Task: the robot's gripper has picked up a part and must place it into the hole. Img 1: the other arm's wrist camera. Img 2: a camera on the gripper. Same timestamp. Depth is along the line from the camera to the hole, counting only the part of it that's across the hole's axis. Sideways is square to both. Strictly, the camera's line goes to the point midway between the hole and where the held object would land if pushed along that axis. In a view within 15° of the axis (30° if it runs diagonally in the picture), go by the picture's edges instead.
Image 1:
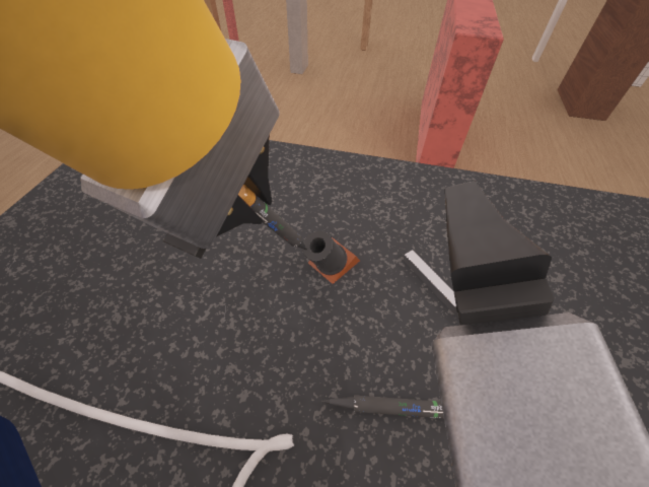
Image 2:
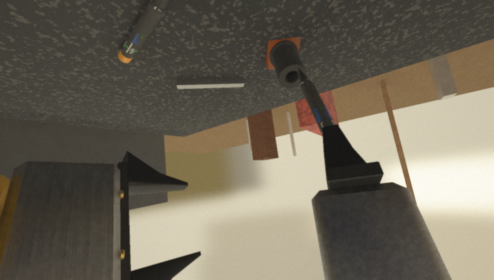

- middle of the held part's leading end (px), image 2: [298, 69]
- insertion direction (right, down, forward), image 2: [-0.10, -0.80, 0.59]
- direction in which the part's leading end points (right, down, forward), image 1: [0.33, 0.33, 0.88]
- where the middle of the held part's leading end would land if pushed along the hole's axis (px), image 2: [298, 68]
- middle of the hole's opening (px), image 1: [317, 245]
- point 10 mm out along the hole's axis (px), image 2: [294, 83]
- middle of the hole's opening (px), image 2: [292, 77]
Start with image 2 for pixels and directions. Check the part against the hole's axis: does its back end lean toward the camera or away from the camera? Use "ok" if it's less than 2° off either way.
ok
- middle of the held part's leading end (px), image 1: [306, 249]
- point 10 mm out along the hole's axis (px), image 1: [313, 241]
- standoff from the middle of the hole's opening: 0 mm
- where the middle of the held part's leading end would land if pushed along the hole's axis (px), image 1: [306, 249]
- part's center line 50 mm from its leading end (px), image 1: [279, 226]
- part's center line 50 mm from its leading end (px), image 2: [316, 105]
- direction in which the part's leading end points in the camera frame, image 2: [-0.12, -0.79, 0.60]
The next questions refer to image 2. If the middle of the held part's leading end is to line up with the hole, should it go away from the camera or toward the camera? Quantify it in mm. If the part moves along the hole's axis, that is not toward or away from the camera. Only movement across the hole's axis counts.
away, 5 mm
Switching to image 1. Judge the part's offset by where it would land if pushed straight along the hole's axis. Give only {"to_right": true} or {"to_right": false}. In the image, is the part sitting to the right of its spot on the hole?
{"to_right": false}
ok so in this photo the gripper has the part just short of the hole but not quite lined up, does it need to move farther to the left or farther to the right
farther to the right
